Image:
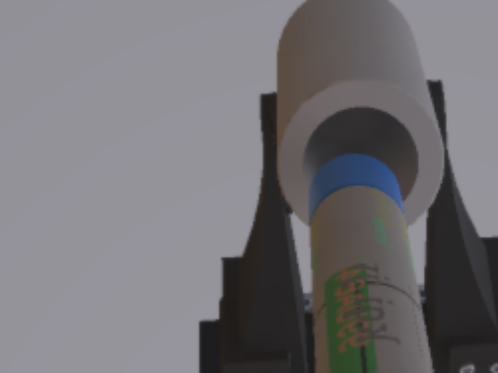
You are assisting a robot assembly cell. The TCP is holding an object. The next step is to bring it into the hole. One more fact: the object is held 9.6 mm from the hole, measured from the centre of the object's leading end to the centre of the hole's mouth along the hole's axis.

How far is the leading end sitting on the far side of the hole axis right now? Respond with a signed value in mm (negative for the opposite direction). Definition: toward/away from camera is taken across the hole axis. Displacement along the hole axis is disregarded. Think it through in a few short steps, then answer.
Leading end at (354, 197), hole at (360, 166)
Gap along the axis ≈ 9.6 mm
Pushed straight in, it lands at (351, 174)
Its miss has a component of 6.5 px to the far side
Scale that way ≈ 5.34 px/mm
Offset = 6.5 / 5.34 = 1.2 mm
Answer: 1.2

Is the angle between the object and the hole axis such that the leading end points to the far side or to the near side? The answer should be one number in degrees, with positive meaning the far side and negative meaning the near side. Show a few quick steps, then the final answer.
If it were straight, the object would be seen about 25° from end-on
It's seen about 25° from end-on
Its back end leans 25 - 25 = 0°
Answer: 0

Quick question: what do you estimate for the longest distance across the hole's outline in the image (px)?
116

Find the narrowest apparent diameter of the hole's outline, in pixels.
113

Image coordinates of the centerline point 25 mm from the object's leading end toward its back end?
(362, 266)

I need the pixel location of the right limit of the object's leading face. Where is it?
(394, 192)

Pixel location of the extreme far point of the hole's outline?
(367, 220)

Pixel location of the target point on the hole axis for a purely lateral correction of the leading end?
(363, 189)
